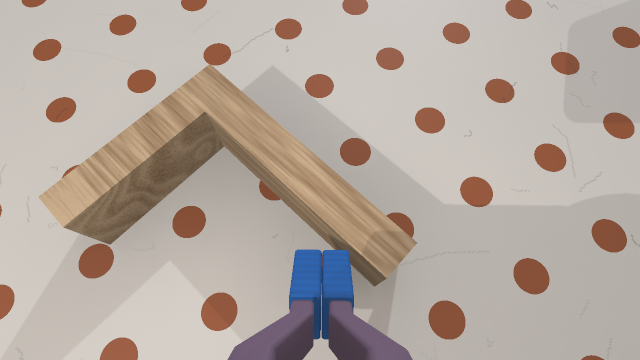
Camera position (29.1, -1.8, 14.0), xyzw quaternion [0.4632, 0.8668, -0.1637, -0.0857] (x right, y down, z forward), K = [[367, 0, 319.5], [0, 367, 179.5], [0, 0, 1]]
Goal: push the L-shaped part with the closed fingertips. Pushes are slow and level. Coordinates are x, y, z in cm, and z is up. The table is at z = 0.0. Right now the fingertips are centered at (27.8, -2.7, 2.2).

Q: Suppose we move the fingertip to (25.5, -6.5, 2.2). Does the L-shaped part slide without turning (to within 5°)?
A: No

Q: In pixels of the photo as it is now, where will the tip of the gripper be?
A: (268, 152)

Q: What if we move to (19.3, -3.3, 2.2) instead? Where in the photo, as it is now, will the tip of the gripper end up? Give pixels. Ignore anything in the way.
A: (430, 74)

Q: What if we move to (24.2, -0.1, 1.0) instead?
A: (436, 231)

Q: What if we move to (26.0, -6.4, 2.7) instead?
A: (258, 159)

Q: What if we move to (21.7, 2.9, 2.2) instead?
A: (560, 209)
